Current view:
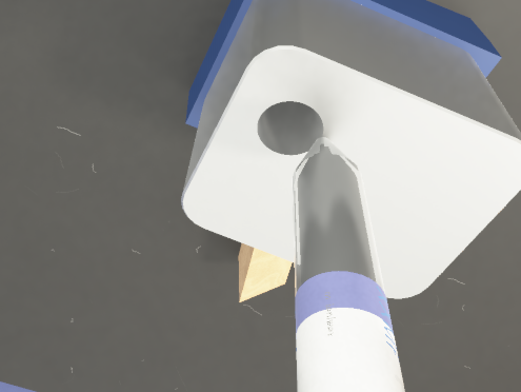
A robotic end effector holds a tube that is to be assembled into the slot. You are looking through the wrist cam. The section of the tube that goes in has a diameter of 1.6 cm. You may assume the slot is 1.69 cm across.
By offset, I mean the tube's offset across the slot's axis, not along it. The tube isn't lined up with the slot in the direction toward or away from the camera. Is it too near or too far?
Too far
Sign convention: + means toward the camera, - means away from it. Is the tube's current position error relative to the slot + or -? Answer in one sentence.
The error is -.
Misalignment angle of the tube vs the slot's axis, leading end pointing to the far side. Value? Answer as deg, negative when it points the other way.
0
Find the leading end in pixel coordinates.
x=322, y=143
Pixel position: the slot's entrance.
x=290, y=129
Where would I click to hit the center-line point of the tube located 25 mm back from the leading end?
x=330, y=214
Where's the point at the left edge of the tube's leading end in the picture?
x=314, y=143
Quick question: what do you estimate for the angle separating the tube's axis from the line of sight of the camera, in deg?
37°
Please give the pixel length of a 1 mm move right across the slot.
3.9
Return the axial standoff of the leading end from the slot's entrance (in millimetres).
1.4 mm
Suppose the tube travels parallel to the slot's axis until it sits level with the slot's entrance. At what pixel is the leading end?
x=322, y=140
